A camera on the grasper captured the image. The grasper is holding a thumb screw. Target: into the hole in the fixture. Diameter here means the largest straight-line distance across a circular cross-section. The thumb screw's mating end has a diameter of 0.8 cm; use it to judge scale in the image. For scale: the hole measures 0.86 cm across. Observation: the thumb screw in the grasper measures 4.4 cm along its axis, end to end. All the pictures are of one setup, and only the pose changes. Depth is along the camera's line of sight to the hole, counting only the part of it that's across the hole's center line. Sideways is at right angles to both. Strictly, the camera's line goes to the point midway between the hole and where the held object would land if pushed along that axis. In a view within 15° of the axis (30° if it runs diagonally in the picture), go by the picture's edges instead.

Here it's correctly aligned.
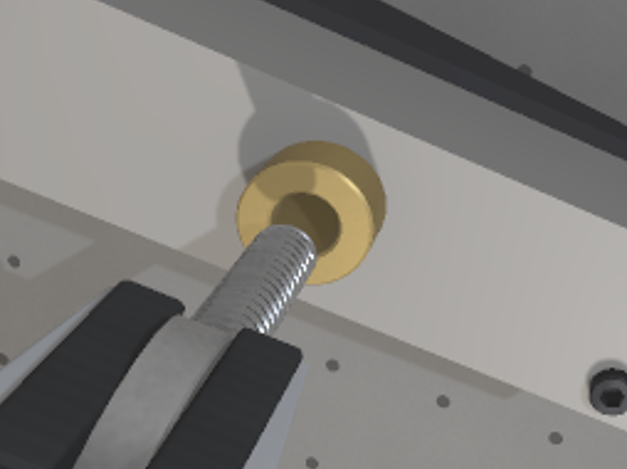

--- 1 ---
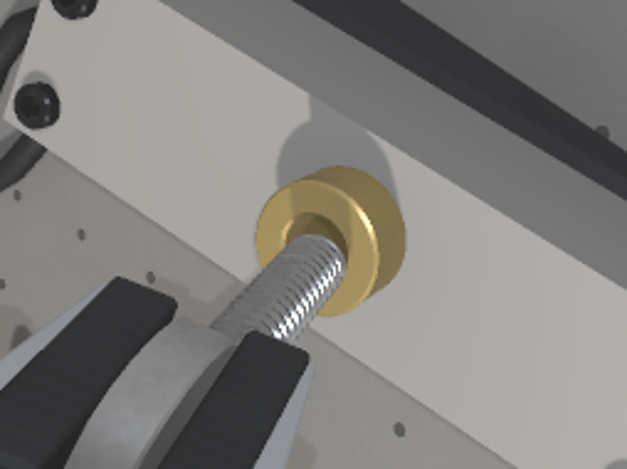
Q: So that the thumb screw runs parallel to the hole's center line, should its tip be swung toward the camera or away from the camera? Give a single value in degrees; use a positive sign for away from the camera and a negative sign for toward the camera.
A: -6
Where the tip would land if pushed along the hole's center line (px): [327, 256]

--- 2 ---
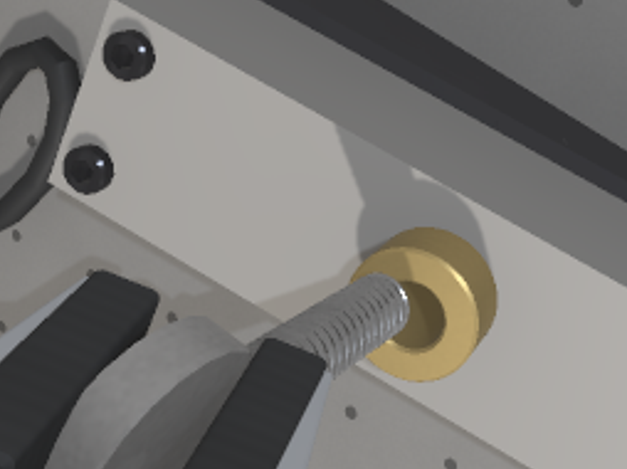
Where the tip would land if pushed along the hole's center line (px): [388, 297]

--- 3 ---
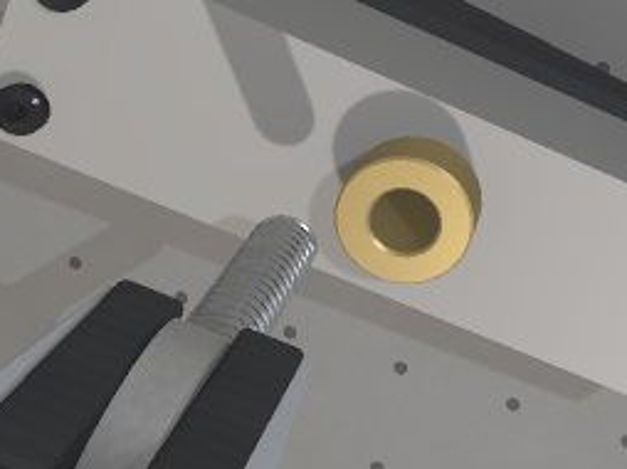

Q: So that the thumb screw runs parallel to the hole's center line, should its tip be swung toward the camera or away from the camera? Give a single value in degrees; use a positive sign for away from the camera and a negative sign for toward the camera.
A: 3
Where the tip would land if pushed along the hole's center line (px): [298, 224]

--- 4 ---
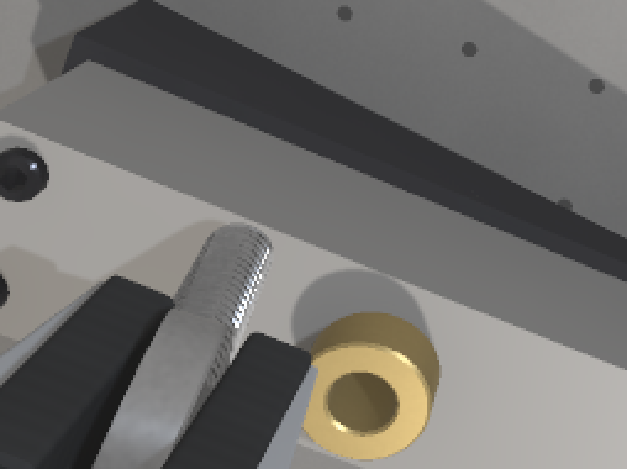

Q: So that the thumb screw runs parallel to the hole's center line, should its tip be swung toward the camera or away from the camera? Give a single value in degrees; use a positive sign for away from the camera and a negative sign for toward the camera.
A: -4
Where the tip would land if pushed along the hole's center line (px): [241, 249]

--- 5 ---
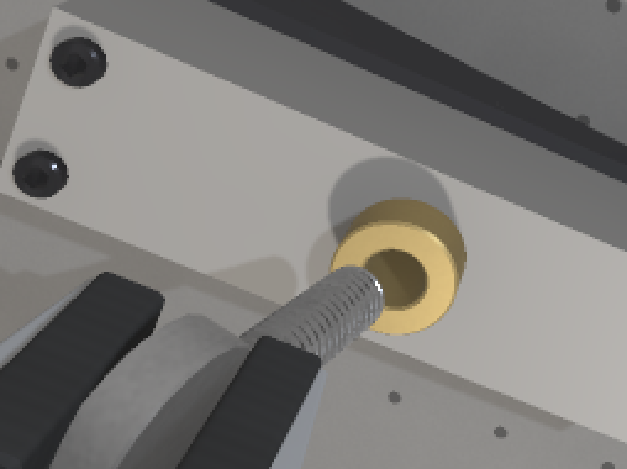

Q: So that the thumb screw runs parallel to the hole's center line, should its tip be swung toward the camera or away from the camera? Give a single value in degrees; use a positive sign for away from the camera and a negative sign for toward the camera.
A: -2
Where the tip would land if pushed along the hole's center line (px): [382, 241]

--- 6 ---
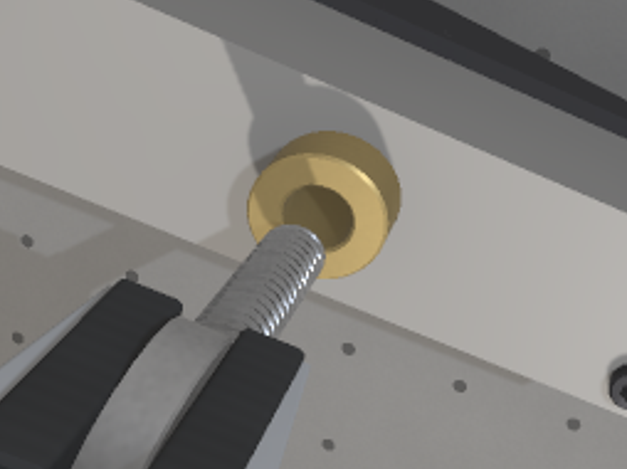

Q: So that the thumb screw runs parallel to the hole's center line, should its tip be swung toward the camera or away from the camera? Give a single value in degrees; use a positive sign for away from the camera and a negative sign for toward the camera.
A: -1
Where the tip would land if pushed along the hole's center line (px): [304, 236]

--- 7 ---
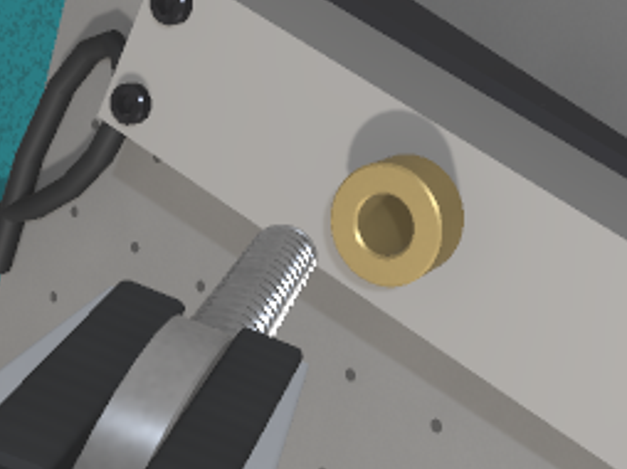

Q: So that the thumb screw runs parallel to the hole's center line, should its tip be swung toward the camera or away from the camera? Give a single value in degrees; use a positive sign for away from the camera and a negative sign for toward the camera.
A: -10
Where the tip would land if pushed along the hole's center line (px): [369, 216]
